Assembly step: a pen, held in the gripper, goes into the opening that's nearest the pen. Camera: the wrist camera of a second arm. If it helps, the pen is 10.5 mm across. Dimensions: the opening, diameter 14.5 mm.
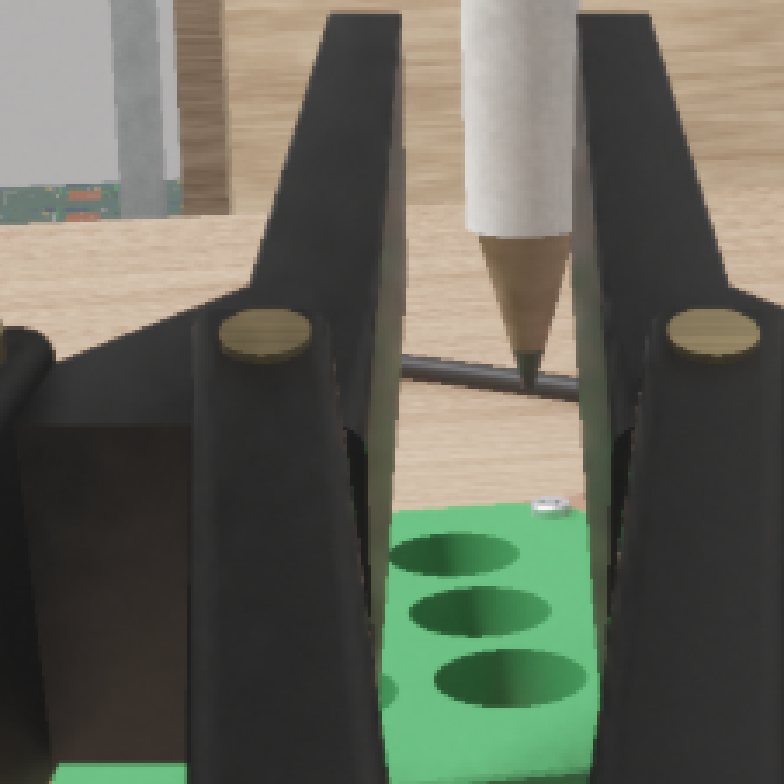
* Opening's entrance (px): x=510, y=677
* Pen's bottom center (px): x=529, y=387
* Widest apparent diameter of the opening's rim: 154 px
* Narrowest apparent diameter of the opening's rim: 59 px
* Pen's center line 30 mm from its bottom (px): x=522, y=54
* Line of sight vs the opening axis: 68 degrees
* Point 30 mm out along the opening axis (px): x=503, y=365
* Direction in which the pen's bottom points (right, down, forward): [0.02, 0.98, 0.18]
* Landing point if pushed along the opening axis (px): x=535, y=689
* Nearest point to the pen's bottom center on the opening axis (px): x=503, y=379
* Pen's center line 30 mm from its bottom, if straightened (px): x=522, y=54
